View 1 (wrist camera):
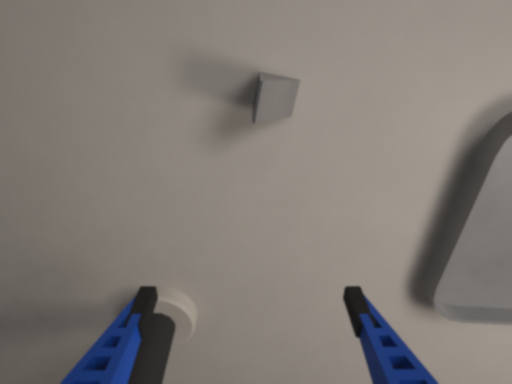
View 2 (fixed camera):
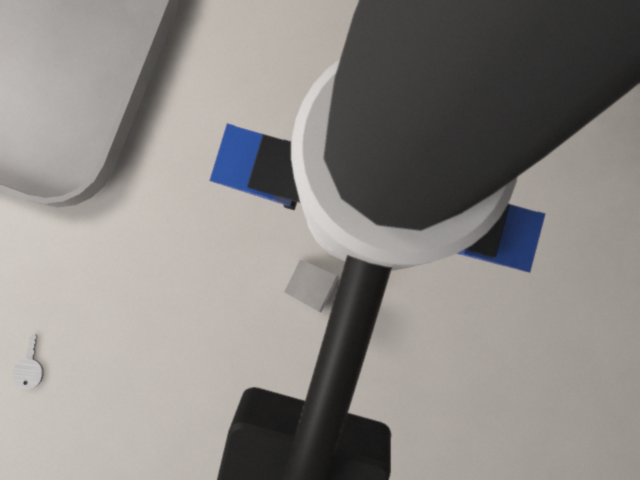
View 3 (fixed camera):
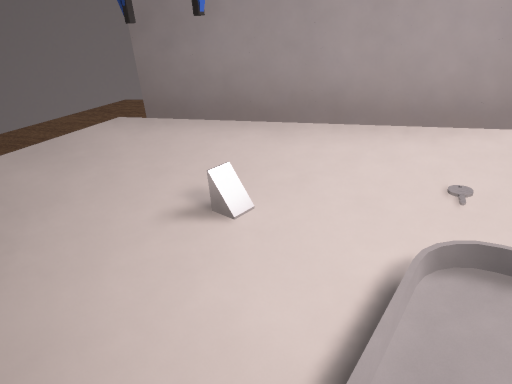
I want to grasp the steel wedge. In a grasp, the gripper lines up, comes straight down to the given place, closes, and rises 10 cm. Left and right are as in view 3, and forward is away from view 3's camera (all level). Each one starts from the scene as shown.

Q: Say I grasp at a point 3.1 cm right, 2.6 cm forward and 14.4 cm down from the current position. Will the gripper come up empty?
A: Yes

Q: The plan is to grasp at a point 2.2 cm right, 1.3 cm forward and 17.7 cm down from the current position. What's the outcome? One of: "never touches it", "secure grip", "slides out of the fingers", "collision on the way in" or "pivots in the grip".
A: slides out of the fingers
